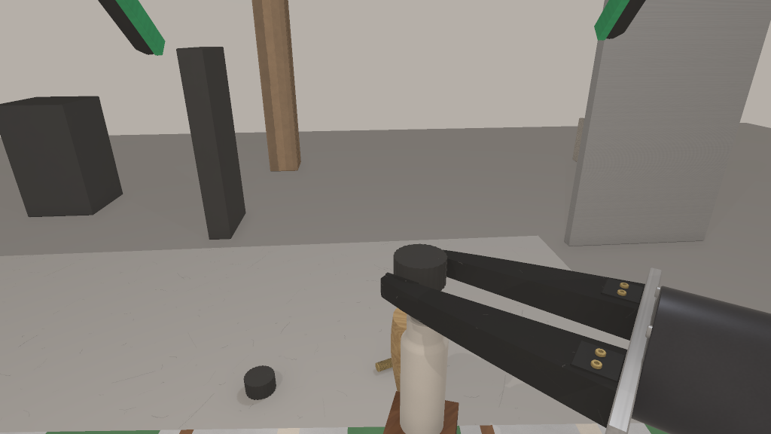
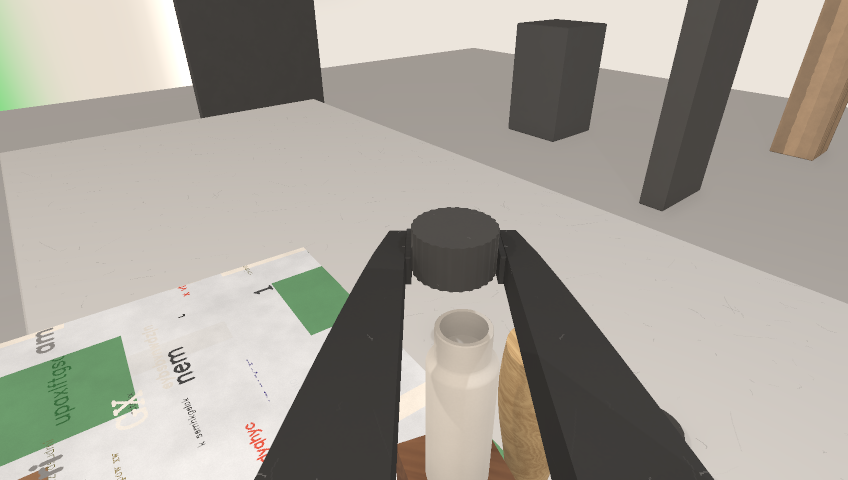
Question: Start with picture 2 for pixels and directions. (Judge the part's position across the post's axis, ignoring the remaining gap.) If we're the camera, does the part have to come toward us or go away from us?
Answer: toward us
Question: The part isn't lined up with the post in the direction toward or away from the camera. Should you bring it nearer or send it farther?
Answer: Nearer
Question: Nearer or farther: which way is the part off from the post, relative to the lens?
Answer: Farther
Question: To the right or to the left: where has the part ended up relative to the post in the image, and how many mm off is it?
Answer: To the left, 4.7 mm
